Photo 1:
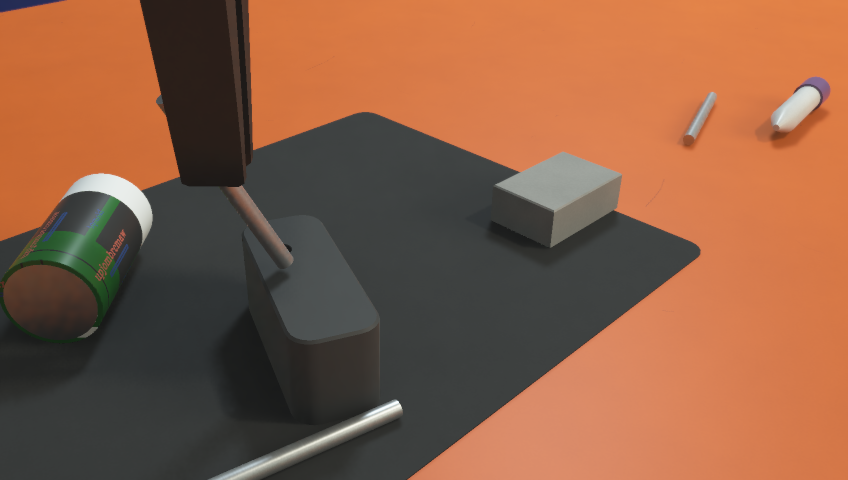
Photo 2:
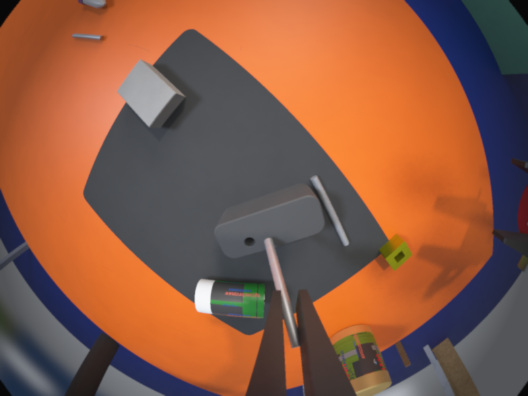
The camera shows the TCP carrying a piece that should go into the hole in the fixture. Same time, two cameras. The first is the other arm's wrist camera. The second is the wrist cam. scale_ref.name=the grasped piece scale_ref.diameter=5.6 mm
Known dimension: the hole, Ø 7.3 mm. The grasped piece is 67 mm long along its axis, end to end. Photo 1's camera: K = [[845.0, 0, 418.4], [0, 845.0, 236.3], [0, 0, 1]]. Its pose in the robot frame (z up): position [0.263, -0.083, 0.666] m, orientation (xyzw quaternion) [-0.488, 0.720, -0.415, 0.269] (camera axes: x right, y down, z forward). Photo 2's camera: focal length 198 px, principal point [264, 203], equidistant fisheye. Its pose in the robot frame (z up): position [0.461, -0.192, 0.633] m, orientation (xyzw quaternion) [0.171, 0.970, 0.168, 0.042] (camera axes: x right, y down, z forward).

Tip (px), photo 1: [285, 262]
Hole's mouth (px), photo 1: [280, 249]
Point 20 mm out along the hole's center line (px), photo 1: [276, 195]
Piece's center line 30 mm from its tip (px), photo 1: [237, 195]
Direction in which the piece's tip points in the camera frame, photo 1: [0.36, 0.66, 0.66]
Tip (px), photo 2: [268, 240]
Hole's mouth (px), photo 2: [249, 242]
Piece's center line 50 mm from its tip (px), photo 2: [288, 316]
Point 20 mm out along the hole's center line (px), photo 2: [246, 259]
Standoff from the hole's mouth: 3.0 mm
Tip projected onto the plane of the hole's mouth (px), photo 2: [268, 238]
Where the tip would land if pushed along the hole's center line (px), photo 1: [286, 270]
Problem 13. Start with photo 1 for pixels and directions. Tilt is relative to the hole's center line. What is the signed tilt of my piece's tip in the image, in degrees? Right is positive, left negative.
24.3°
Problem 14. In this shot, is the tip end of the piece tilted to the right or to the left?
It's tilted to the right.
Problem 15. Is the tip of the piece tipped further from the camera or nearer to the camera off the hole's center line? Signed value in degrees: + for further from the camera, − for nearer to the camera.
+10.2
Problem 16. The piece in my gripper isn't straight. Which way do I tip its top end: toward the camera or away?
Away from the camera.
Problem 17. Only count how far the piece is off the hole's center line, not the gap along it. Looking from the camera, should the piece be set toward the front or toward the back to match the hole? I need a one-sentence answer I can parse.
It should be set toward the back.
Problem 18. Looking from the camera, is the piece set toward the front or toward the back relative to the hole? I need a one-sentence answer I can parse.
It is set toward the front.
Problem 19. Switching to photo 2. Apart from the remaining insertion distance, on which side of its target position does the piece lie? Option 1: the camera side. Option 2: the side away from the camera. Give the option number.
1
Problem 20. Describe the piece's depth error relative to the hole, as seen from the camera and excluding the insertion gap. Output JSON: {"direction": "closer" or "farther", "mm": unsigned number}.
{"direction": "closer", "mm": 4.3}
